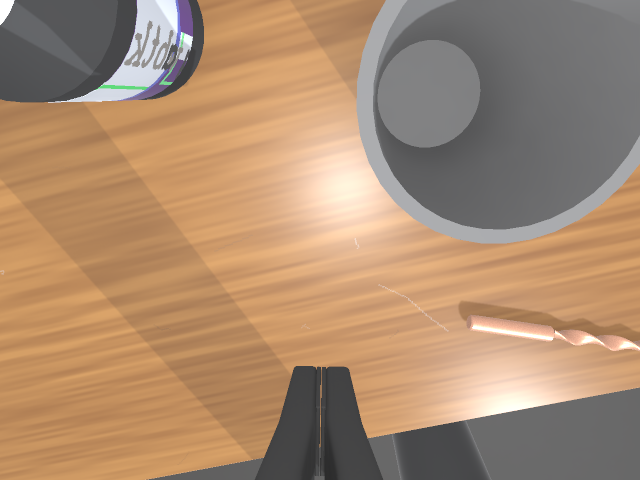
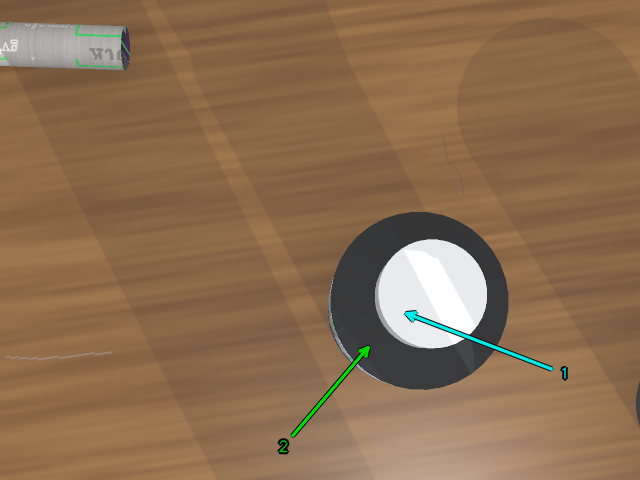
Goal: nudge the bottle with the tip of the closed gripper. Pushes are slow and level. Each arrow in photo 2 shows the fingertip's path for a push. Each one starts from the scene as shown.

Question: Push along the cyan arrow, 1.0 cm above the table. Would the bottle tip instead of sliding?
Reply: No

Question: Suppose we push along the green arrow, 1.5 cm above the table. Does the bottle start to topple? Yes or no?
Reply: No
